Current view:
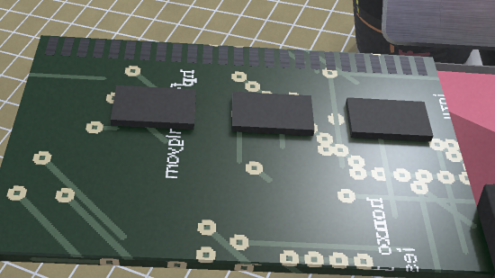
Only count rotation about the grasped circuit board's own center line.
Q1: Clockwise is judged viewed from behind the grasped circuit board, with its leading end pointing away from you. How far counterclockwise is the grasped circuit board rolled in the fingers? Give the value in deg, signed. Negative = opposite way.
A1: -4.2
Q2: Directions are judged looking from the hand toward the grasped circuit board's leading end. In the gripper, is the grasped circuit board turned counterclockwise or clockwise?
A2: clockwise
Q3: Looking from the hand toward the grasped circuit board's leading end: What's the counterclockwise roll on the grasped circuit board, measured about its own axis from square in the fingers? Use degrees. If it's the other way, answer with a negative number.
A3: -4.2
